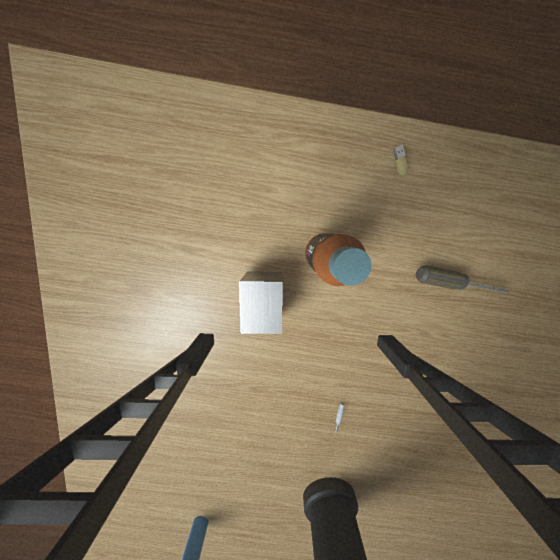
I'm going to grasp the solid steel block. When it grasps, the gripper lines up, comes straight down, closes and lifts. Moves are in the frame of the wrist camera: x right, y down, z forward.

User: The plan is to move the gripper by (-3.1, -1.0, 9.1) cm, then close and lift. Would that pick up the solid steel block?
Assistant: Yes.
